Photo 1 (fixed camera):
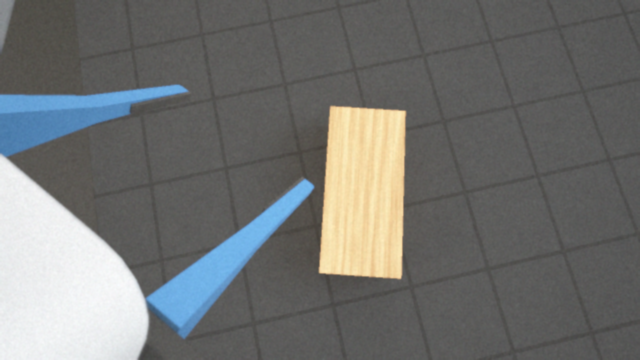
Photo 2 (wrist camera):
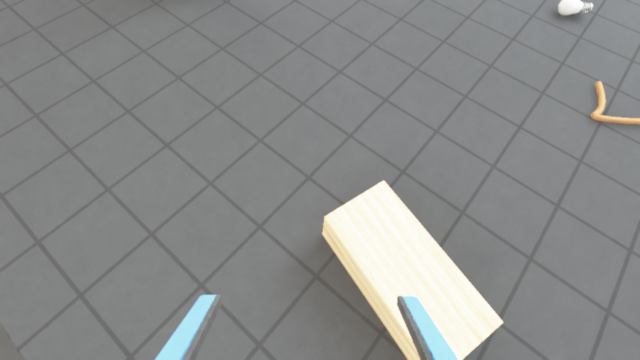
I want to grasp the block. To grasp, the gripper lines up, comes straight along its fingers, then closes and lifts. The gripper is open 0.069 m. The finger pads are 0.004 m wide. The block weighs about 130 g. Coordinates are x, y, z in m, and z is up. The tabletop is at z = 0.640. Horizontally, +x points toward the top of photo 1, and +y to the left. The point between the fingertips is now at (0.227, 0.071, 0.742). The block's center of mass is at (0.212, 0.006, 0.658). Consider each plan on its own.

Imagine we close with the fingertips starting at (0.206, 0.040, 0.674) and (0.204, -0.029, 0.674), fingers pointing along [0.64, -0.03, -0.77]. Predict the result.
It's held firmly, and lifts cleanly.

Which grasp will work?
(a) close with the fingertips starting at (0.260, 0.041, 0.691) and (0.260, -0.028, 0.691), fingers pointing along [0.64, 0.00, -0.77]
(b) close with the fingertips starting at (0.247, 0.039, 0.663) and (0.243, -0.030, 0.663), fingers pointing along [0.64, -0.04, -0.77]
(b)

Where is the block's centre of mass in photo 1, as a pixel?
(361, 192)
